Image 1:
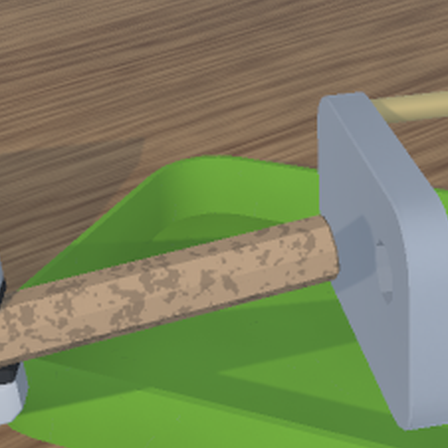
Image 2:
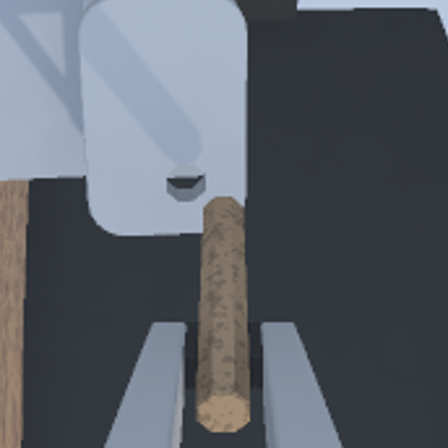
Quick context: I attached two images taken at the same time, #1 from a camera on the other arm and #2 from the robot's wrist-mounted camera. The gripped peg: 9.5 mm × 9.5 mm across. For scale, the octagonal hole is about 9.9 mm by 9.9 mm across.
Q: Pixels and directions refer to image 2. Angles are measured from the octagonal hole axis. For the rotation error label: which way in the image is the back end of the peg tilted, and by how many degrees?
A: Left, 6.3°

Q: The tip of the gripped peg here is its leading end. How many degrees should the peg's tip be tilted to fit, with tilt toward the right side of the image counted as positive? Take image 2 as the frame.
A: -6.3°

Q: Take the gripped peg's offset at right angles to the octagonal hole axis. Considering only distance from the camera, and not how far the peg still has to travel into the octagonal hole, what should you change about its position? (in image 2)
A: Move it closer to the camera

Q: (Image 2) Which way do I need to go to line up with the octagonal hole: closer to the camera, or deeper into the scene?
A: Closer to the camera.

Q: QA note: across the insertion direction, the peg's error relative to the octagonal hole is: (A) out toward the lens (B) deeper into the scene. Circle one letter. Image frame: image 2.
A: B

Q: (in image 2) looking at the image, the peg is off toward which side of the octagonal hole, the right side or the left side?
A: the right side

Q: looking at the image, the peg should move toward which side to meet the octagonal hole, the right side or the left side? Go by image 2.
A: the left side

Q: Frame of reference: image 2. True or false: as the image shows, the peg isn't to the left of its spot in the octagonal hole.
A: True
